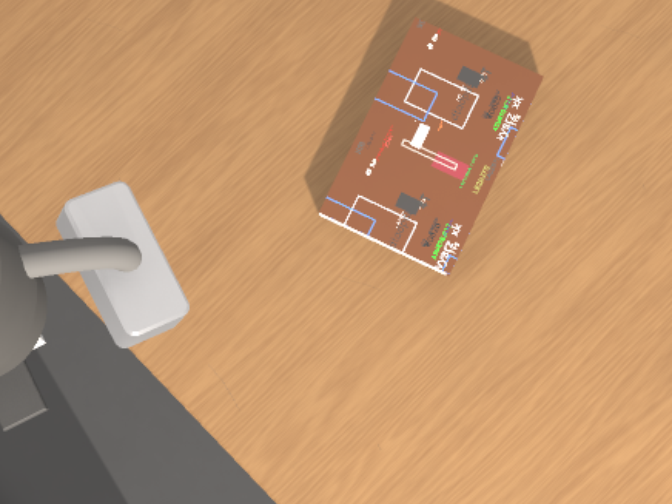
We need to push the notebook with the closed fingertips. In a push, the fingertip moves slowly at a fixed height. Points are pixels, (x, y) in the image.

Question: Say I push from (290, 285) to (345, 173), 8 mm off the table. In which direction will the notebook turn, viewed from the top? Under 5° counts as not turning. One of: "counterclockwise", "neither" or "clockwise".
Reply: clockwise
